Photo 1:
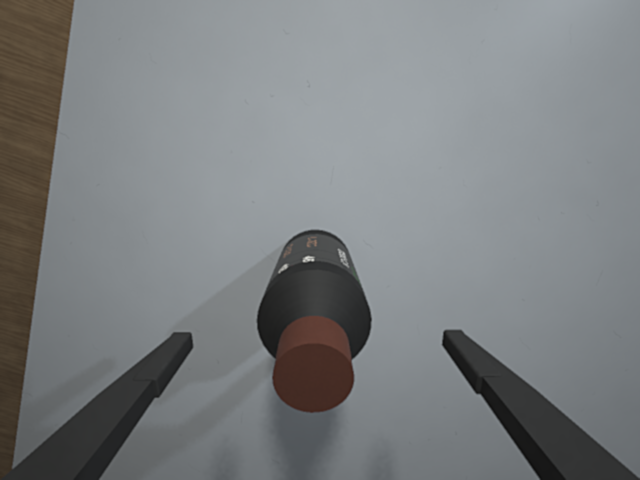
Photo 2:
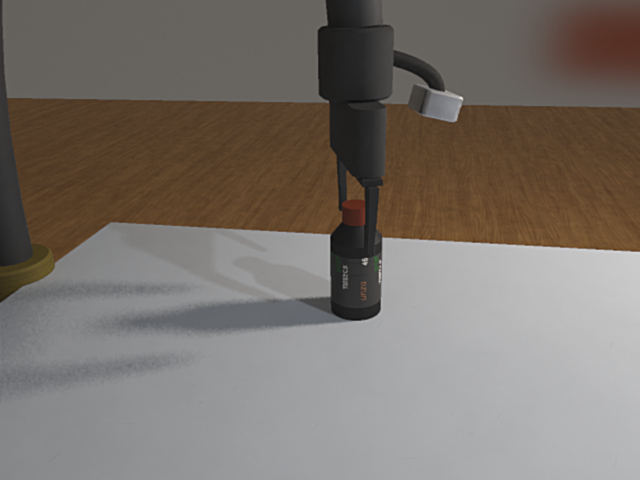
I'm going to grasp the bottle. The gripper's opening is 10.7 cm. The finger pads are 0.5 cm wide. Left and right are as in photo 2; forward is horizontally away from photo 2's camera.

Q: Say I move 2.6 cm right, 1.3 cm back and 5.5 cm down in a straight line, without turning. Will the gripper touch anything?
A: Yes.
